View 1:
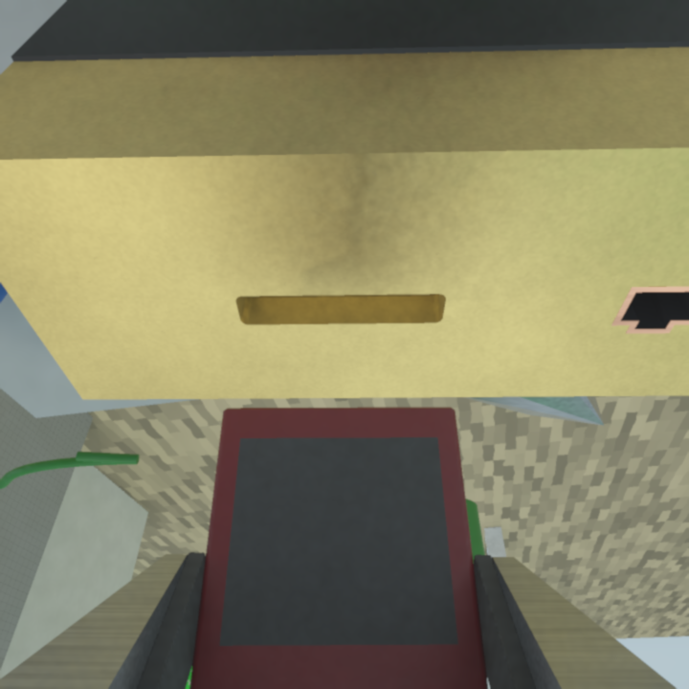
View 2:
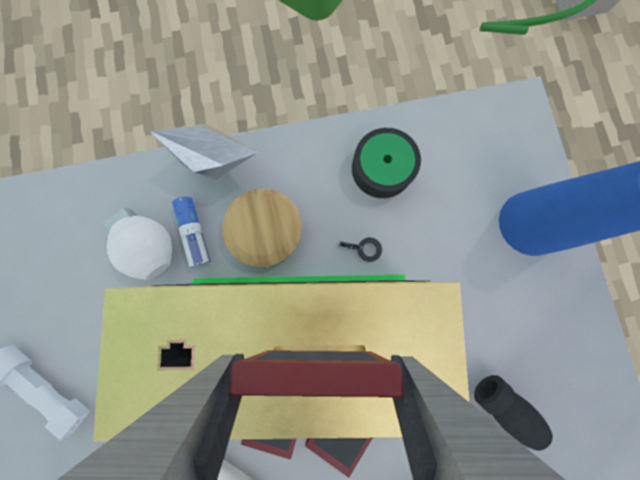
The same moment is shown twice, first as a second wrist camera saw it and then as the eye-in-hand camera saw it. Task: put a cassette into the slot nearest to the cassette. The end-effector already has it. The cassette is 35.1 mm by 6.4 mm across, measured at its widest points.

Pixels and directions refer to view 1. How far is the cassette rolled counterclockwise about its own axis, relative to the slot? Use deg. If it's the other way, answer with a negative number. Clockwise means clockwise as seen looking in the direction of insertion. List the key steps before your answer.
Across its leading end, its midline runs from (229, 415) to (449, 414)
Matched to the slot, that would run from (229, 416) to (449, 413)
So it's rolled about 1° clockwise
=> -1

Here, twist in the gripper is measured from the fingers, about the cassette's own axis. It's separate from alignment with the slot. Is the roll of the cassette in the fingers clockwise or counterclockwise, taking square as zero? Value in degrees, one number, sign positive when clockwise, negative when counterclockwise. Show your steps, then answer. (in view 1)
Across its leading end, its midline runs from (229, 415) to (449, 414)
Square in the fingers, that would run from (229, 415) to (449, 414)
So it's rolled about 0°
=> 0

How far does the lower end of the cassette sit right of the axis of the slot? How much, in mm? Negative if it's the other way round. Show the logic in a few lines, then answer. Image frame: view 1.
Leading end at (339, 414), slot at (340, 309)
Gap along the axis ≈ 19.4 mm
Pushed straight in, it lands at (340, 322)
Its miss has a component of 0.3 px right
Scale that way ≈ 5.67 px/mm
Offset = 0.3 / 5.67 = 0.1 mm
=> 0.1

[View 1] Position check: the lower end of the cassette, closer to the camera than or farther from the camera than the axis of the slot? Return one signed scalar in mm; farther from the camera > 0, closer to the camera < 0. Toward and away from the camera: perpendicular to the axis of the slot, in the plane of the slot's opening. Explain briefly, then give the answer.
View 1: leading end at (339, 414), slot at (340, 309)
View 2: leading end at (319, 360), slot at (319, 355)
Let g be the gap along the axis, d the offset away from view 1's camera, and s the offset to the right in view 1
s ≈ 0.1 mm
In view 1 it looks 16.2 mm out along the axis: 0.72 g + 0.69 d = 16.2
In view 2 it looks 1.7 mm out along the axis: 0.25 g - 0.97 d = 1.7
Solving: g = 19.4 mm, d = 3.2 mm
=> 3.2

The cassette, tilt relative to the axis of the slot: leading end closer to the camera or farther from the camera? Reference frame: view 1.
closer
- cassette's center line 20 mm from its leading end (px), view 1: (339, 550)
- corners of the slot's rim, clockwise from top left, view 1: (234, 296), (447, 293), (442, 323), (241, 325)
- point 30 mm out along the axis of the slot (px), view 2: (318, 383)
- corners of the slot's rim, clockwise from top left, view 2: (273, 346), (365, 344), (366, 364), (273, 366)
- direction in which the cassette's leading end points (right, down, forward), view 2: [0.02, 0.29, 0.96]
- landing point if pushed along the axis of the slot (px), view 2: (319, 346)

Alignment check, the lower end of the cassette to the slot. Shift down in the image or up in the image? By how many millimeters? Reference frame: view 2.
3.2 mm down

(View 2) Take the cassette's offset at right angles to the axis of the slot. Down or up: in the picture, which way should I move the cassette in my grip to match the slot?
down
